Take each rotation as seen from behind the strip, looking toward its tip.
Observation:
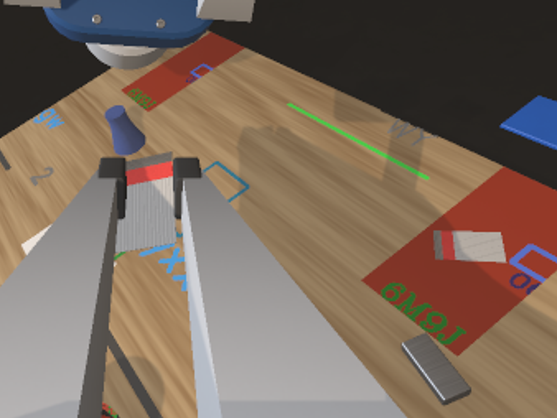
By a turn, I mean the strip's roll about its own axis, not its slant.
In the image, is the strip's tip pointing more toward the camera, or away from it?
Away
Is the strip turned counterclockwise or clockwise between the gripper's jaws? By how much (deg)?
Counterclockwise, 19 deg
